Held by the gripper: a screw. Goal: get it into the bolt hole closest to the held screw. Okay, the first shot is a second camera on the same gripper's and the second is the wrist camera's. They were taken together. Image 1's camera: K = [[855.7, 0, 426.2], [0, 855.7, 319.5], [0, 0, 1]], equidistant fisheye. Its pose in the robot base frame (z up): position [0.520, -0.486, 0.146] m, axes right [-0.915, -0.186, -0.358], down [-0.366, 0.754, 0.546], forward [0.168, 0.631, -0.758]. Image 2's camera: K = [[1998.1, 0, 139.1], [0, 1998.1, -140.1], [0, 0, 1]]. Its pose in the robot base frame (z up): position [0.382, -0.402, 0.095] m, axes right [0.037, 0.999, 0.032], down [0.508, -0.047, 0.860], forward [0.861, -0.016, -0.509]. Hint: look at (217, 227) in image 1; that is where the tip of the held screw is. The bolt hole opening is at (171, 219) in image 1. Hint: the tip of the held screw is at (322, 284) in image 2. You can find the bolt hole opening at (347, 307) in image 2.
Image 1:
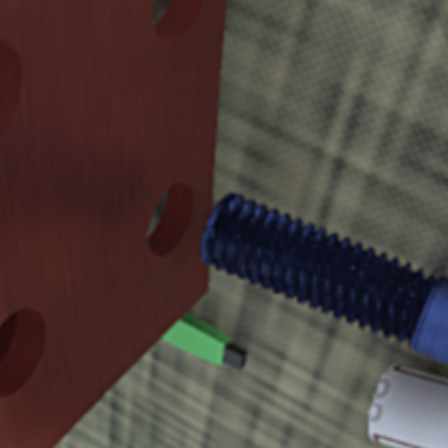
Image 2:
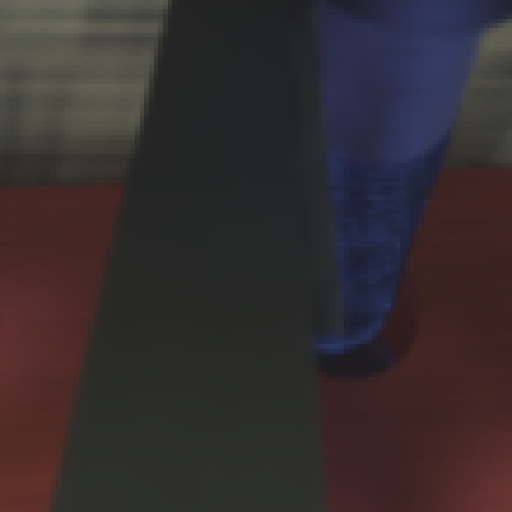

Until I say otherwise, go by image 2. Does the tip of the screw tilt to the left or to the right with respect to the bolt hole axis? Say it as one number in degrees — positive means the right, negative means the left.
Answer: -3
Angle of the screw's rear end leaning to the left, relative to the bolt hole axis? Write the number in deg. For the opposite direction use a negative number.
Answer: -3
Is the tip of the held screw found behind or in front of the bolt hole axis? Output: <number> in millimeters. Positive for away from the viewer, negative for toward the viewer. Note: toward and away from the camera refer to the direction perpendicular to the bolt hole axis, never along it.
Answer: -1.8
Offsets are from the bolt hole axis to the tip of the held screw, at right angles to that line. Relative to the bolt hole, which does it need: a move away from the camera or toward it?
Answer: away
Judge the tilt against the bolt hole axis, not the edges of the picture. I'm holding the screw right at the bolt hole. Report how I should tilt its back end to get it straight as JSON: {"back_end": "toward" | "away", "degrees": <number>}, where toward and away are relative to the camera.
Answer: {"back_end": "toward", "degrees": 5}
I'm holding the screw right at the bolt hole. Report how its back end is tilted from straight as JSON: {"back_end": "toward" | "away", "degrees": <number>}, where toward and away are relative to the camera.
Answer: {"back_end": "away", "degrees": 5}
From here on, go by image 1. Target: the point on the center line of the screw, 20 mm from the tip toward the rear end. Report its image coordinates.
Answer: (308, 264)
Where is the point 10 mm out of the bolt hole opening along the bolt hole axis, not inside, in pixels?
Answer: (212, 235)
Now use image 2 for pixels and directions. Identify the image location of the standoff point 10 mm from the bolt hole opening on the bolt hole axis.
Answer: (352, 278)
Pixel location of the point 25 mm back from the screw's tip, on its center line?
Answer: (348, 183)
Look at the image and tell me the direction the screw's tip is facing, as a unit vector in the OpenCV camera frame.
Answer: [-0.02, 0.57, 0.82]
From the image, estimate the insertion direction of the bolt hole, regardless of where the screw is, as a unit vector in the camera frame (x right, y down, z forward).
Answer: [0.04, 0.51, 0.86]
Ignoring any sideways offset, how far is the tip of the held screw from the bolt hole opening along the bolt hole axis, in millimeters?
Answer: 12.0 mm
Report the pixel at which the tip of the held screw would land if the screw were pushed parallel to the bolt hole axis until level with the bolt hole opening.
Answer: (318, 318)
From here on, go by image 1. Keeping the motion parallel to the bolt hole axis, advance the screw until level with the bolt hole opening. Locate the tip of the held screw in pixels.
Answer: (169, 208)
